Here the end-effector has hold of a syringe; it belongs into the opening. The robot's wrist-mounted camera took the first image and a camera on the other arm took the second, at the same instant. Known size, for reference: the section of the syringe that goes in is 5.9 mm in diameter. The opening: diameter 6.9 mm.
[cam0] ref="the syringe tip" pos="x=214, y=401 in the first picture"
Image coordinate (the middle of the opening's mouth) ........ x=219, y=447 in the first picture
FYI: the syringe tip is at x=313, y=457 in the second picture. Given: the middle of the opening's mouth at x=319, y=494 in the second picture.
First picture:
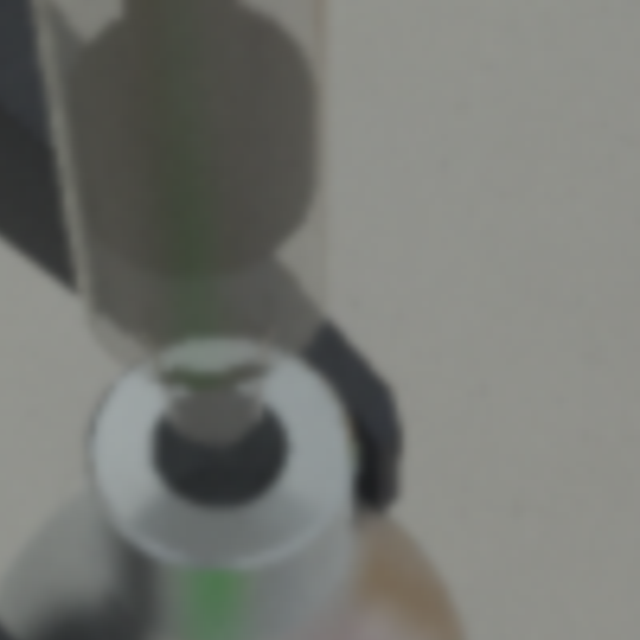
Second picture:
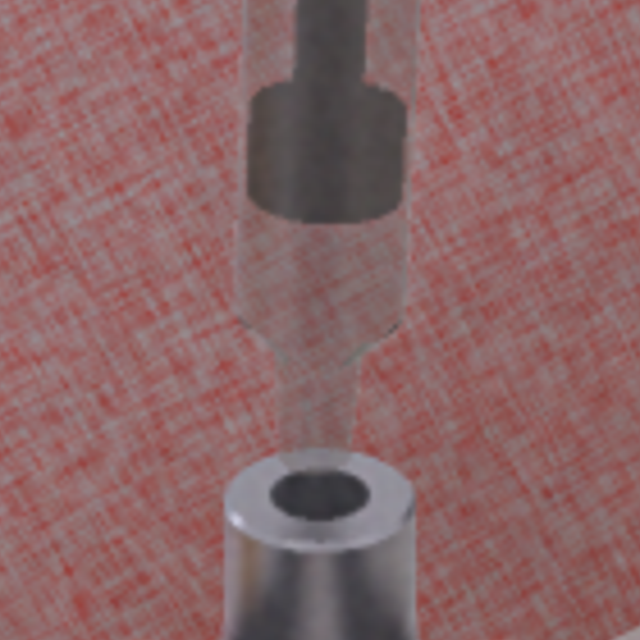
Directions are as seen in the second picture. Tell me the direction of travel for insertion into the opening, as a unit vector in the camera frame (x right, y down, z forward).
[0.00, 0.96, 0.30]
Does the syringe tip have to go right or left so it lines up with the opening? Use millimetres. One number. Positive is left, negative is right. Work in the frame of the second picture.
-0.4
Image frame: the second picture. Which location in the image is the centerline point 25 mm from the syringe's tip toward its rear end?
x=327, y=112
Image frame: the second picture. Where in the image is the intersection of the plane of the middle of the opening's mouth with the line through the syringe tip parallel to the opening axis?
x=314, y=499
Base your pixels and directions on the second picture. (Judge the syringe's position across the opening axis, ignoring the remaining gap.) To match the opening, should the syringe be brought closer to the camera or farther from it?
Farther
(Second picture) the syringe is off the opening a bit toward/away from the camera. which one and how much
toward, 0.7 mm
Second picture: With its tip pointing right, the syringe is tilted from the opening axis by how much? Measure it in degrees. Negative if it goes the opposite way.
-2
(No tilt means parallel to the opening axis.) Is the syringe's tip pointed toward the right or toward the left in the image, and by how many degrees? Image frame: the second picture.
Toward the left, 2°
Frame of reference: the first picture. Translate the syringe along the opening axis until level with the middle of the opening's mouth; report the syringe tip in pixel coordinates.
x=215, y=433
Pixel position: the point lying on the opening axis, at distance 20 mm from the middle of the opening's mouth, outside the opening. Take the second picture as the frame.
x=319, y=223
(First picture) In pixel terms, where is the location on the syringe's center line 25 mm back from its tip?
x=189, y=102
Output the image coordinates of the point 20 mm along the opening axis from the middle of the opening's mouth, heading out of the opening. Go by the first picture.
x=215, y=220
